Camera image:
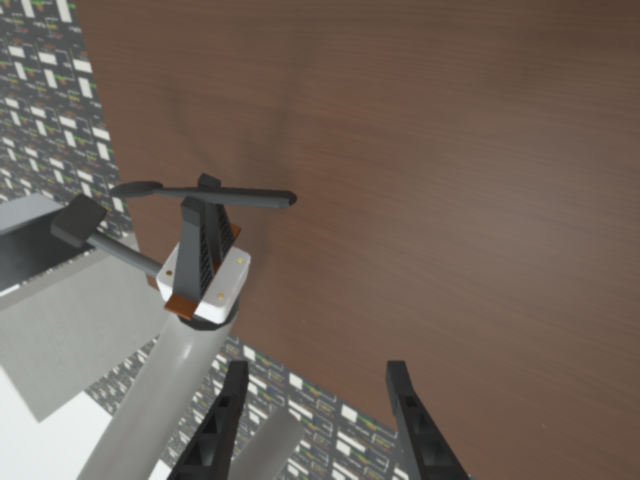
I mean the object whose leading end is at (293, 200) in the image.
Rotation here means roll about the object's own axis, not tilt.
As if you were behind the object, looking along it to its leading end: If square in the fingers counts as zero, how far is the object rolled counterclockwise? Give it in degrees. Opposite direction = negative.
26

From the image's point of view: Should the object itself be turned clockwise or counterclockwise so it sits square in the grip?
Counterclockwise

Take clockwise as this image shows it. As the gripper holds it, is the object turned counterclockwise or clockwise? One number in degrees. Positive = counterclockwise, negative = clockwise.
-26
